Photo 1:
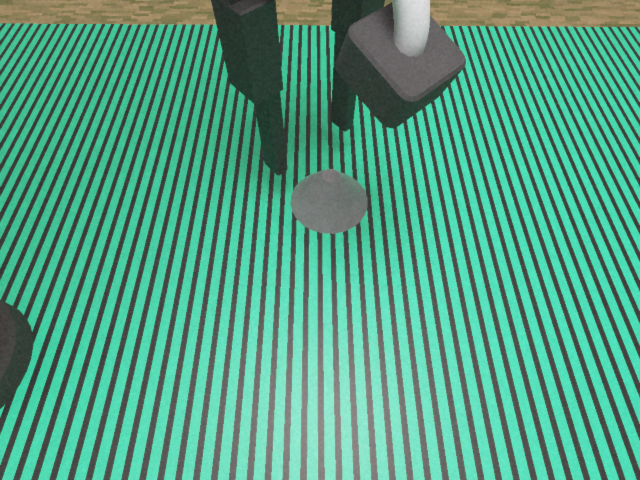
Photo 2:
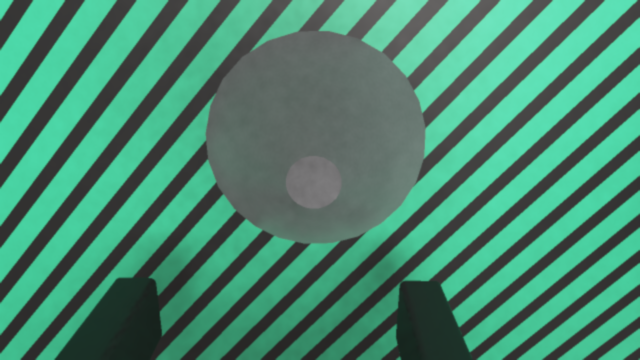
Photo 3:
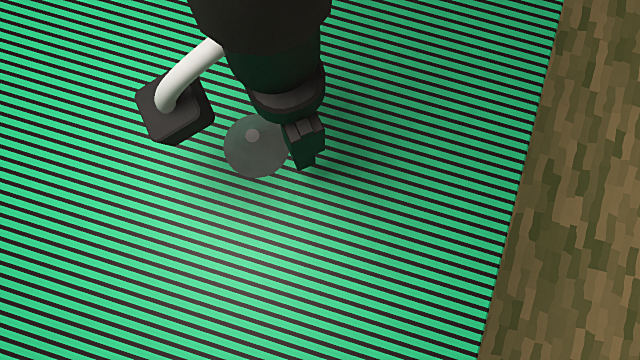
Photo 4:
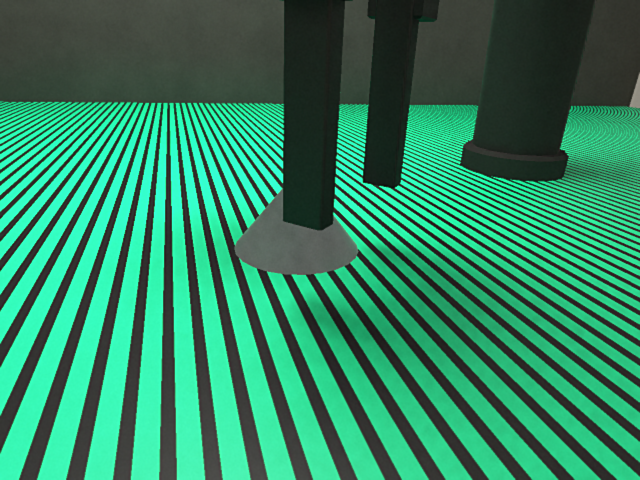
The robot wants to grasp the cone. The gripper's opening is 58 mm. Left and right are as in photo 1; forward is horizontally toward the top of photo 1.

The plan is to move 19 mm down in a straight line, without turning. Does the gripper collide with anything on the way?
No
